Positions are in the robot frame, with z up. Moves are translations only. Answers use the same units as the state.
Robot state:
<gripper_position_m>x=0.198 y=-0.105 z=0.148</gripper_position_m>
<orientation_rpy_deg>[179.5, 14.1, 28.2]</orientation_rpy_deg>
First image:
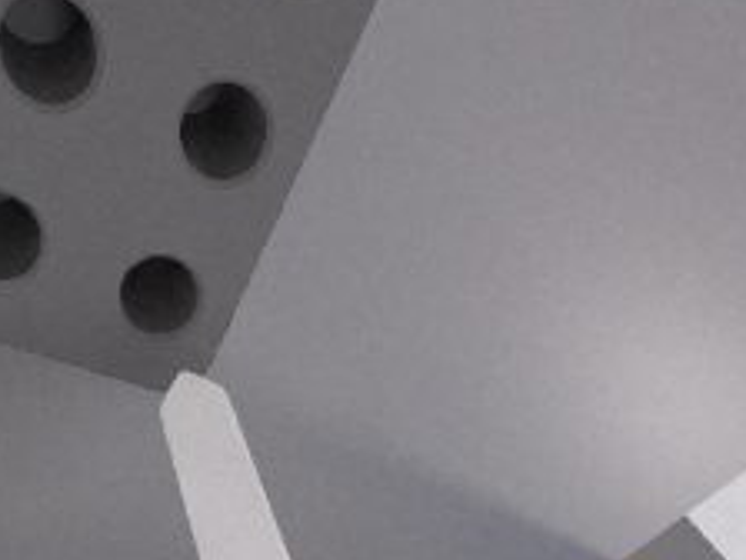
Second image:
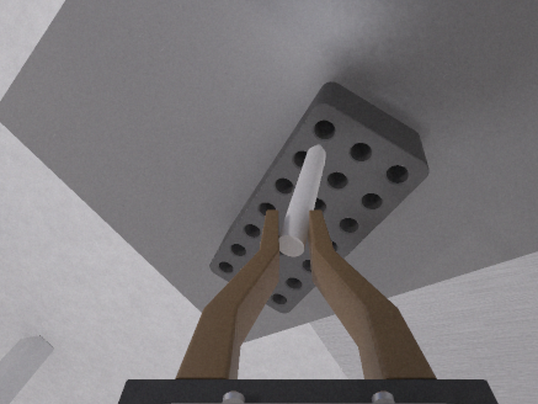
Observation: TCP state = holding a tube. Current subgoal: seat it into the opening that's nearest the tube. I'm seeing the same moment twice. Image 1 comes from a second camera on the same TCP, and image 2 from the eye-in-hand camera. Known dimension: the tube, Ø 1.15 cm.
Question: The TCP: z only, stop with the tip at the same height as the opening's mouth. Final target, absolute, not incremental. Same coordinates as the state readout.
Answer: x=0.198 y=-0.105 z=0.122

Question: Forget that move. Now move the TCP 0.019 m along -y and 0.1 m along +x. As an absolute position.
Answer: x=0.298 y=-0.124 z=0.148
